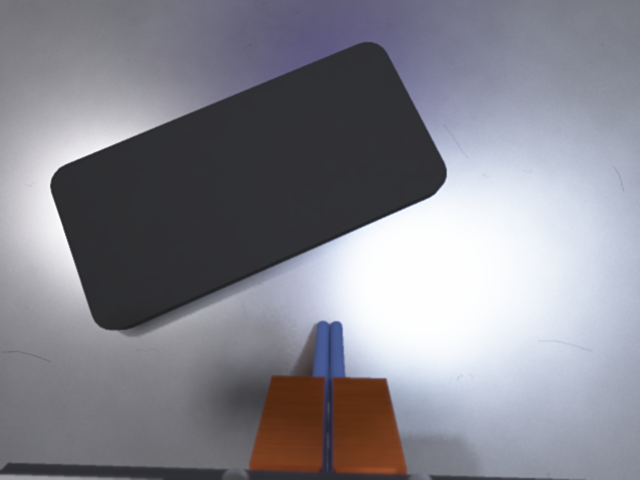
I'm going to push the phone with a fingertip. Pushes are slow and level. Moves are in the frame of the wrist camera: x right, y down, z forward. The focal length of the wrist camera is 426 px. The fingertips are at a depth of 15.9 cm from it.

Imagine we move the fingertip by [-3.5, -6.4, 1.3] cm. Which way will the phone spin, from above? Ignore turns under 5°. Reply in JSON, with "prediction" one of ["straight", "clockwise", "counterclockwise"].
{"prediction": "straight"}
